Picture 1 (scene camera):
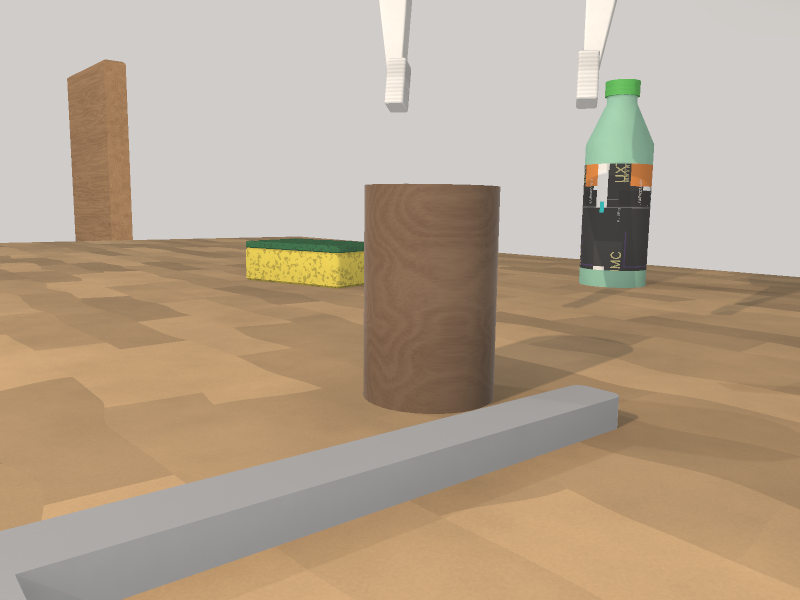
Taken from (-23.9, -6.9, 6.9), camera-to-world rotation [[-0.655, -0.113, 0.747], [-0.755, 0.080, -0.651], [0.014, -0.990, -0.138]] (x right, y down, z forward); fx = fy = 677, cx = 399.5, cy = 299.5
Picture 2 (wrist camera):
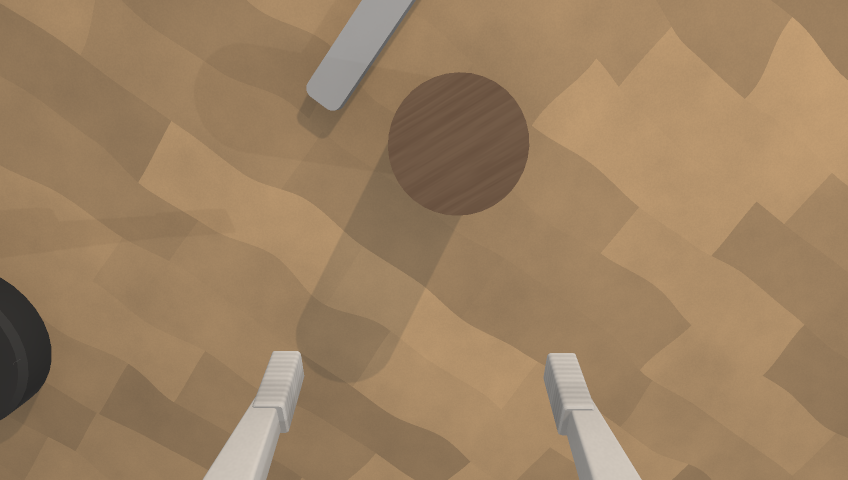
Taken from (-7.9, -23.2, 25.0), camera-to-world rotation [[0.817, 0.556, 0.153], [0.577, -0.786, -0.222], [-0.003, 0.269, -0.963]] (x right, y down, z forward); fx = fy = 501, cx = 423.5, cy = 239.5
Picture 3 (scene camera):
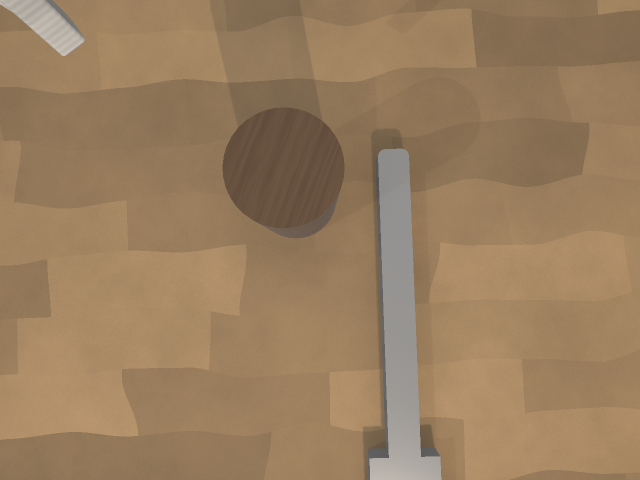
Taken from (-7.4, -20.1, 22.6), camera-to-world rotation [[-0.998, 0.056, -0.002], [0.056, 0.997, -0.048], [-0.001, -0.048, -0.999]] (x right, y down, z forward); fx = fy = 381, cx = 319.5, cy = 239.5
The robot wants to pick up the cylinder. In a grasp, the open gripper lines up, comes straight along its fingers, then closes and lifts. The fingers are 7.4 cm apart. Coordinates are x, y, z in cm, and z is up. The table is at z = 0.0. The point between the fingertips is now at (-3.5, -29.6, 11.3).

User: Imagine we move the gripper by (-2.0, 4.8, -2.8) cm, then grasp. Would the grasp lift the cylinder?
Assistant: No.
